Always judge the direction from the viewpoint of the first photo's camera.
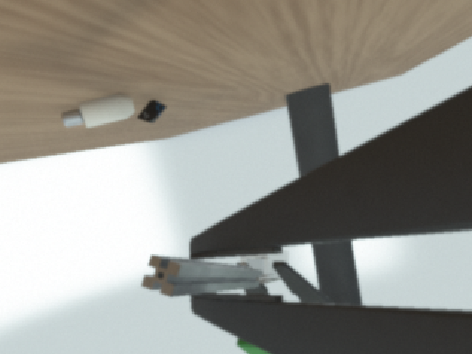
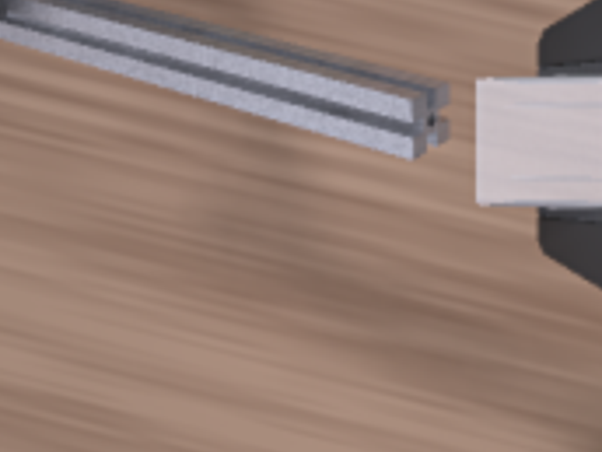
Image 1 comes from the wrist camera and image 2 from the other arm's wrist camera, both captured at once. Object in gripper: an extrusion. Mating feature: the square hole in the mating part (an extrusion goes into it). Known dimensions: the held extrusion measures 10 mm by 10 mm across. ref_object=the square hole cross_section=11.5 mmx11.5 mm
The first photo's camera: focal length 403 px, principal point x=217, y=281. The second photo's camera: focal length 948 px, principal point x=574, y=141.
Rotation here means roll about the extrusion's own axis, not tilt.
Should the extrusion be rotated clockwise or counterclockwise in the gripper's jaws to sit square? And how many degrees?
20° counterclockwise

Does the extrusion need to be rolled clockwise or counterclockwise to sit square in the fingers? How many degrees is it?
20° counterclockwise
